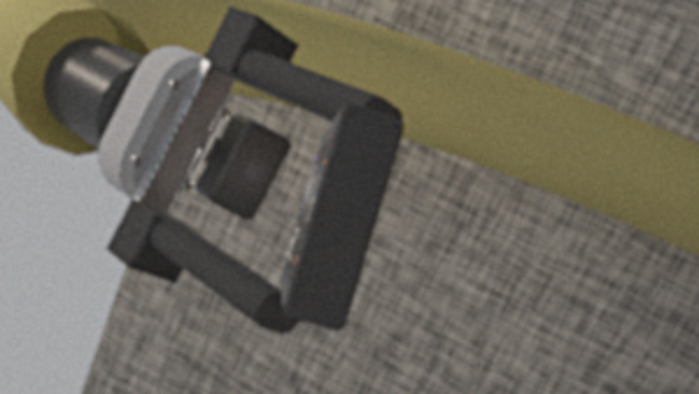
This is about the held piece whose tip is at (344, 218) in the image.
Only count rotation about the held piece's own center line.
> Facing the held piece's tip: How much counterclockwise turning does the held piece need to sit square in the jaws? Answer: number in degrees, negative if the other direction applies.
-11
